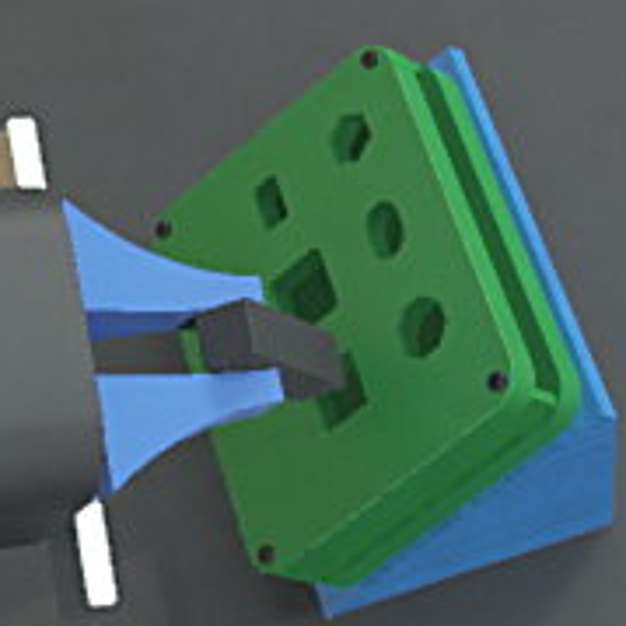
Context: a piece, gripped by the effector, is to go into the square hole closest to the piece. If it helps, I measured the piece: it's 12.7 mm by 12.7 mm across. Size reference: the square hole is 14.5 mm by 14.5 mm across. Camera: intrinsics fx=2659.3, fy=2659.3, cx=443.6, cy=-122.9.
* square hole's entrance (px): (336,392)
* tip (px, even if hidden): (316,368)
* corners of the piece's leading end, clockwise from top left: (288,351), (334,337), (344,386), (298,399)
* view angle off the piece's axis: 22°
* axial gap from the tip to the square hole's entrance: 5.0 mm
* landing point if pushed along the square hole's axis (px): (329,372)

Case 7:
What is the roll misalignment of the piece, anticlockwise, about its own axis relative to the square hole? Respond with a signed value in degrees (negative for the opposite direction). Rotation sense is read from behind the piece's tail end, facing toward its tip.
-14

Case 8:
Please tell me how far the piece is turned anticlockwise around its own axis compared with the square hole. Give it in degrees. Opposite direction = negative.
-14

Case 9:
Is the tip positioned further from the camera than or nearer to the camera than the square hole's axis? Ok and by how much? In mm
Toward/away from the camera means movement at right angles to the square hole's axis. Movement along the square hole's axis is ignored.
further, 3.8 mm

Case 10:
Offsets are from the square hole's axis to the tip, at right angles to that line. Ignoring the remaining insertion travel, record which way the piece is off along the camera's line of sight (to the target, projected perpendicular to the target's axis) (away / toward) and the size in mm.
Away, 3.8 mm

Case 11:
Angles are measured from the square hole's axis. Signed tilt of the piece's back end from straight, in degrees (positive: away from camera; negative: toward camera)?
-22°
